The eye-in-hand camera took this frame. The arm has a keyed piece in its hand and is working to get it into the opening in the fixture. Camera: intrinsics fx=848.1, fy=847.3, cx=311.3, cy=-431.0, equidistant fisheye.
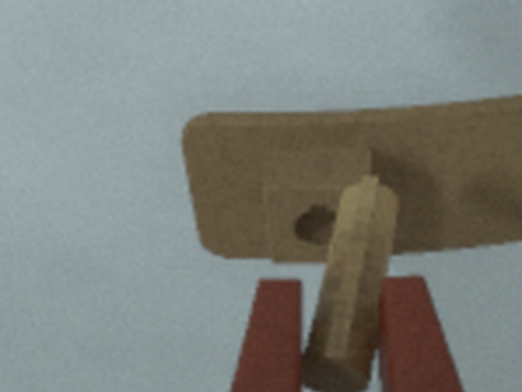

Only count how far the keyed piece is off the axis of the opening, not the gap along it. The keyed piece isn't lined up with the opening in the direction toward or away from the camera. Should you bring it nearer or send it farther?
Farther

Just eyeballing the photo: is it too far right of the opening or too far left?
It's too far right.

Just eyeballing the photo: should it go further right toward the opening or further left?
It should go further left.

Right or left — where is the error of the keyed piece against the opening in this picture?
Right

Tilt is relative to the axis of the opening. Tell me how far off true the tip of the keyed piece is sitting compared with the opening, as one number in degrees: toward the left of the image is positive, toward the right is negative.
-8.9°

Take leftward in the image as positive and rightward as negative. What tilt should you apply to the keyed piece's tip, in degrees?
8.9°
